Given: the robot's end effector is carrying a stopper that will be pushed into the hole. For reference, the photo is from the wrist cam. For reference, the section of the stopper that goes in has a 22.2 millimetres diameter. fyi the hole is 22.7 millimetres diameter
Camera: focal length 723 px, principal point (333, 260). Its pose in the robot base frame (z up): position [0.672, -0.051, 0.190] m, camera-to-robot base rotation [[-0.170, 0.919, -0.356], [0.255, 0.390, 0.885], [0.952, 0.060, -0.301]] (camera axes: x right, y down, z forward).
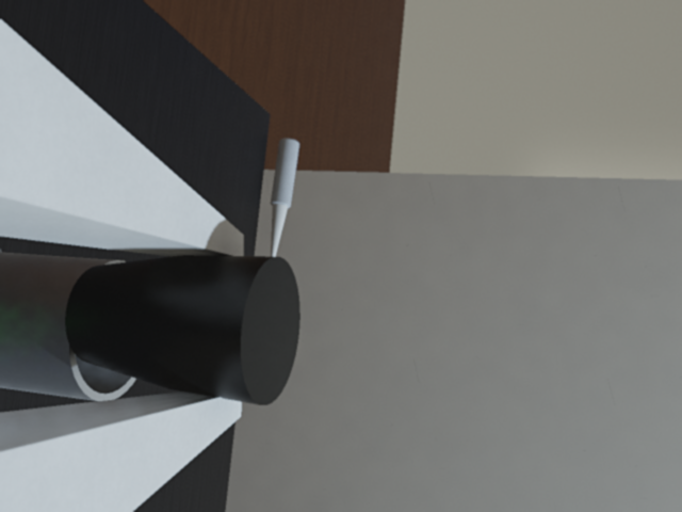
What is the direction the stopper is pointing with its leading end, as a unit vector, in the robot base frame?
[0.00, 0.02, -1.00]
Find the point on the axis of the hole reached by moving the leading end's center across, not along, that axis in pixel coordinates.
(116, 330)
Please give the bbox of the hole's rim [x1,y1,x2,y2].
[74, 268, 148, 393]
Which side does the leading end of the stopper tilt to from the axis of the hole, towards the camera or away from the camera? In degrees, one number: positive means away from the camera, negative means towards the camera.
1
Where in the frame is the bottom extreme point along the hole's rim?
(106, 393)
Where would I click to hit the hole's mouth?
(114, 330)
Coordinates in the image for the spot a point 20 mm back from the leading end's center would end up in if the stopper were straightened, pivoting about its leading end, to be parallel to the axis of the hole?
(201, 324)
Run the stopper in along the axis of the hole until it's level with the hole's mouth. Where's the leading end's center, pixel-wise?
(96, 313)
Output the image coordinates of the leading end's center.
(97, 314)
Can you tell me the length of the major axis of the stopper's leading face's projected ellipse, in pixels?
98
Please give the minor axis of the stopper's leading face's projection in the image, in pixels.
60
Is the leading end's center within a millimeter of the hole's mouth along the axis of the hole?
yes
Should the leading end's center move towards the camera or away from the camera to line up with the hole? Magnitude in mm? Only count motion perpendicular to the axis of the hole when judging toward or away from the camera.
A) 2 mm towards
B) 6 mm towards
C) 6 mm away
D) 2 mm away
C
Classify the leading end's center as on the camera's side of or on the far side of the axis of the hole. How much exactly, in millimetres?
6 mm to the camera's side
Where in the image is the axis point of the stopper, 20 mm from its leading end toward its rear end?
(200, 323)
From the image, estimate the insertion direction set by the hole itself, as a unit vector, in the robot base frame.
[0.00, 0.00, -1.00]
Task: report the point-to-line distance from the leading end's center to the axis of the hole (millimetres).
7
